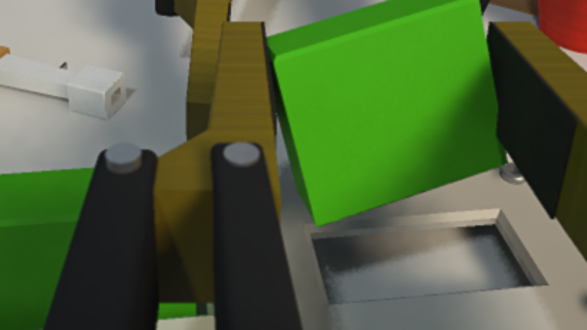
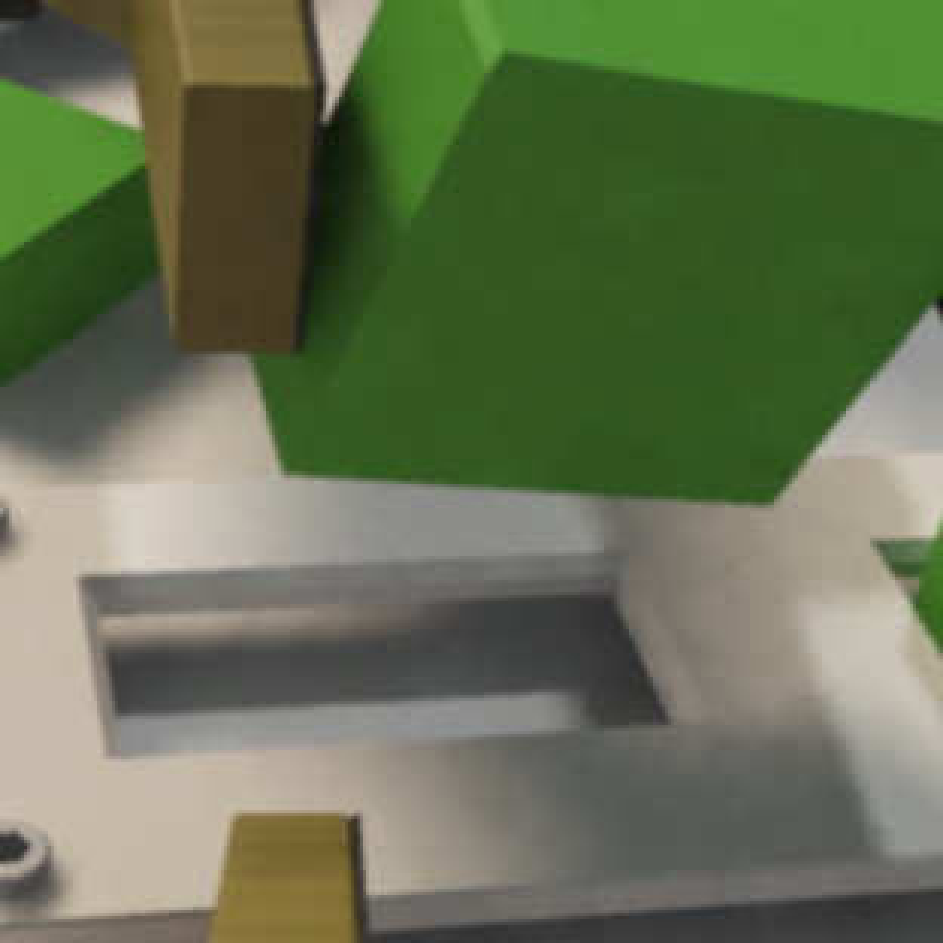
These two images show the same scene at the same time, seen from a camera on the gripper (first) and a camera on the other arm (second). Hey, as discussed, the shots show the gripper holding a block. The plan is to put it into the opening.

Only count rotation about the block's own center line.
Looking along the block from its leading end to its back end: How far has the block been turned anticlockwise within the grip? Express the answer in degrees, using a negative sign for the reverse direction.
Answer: -9

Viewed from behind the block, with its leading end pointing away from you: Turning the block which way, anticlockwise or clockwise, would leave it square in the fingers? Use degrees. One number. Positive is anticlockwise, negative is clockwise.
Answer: -9
